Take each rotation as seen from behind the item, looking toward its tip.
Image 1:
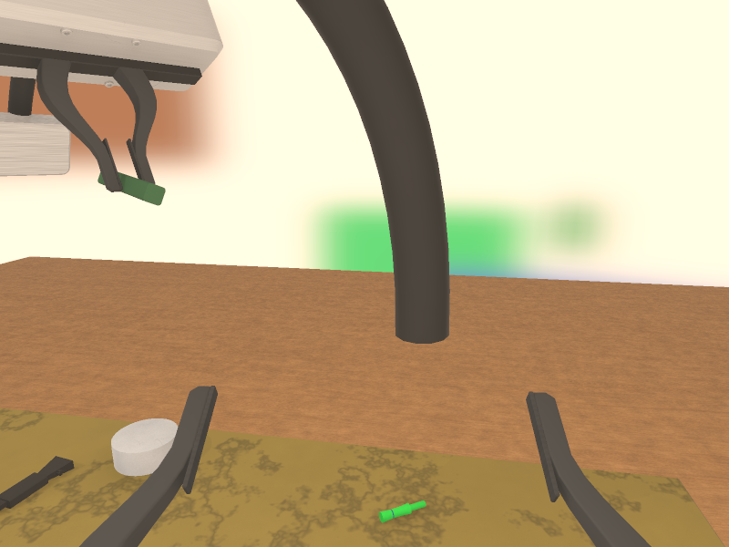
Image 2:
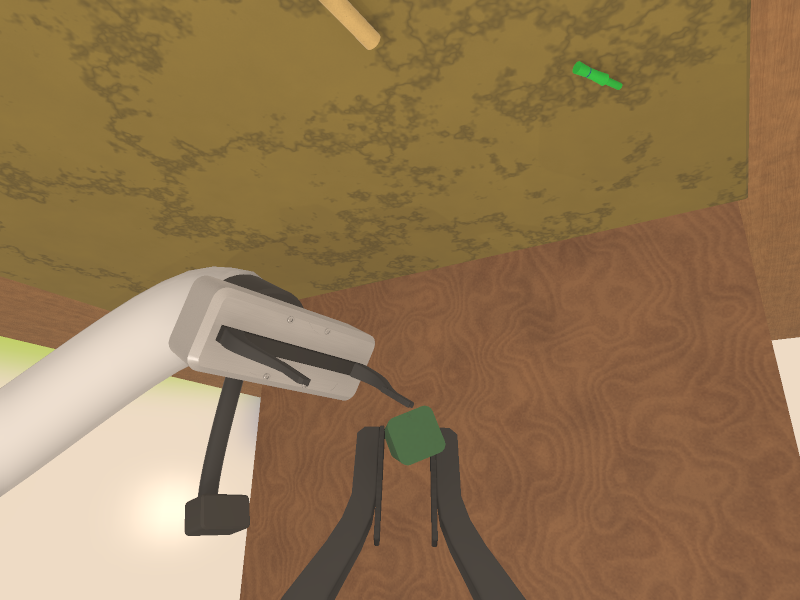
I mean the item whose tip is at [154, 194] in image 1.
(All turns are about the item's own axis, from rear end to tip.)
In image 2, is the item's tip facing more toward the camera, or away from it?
Away

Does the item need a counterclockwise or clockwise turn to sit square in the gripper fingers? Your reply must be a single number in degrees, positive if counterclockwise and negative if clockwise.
-23

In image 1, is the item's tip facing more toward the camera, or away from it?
Toward
